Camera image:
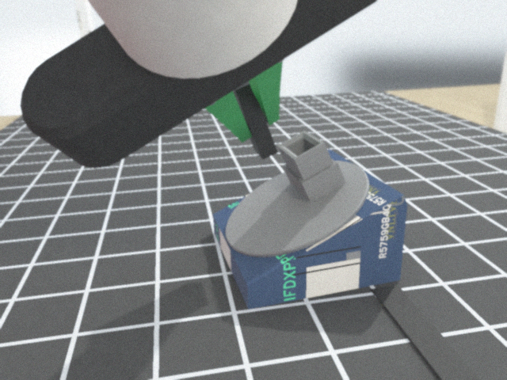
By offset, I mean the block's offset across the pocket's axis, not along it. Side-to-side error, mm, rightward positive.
-19.1 mm
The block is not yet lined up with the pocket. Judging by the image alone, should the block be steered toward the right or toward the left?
Toward the right
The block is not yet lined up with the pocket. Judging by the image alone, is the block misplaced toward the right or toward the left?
Toward the left
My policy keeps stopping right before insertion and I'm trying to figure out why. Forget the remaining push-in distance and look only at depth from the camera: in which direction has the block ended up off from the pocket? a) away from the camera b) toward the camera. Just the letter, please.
a
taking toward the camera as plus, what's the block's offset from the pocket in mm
-7.5 mm
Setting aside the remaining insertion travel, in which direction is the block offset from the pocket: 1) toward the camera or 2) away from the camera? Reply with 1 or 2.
2
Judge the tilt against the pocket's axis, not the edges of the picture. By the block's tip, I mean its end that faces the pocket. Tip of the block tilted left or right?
Left
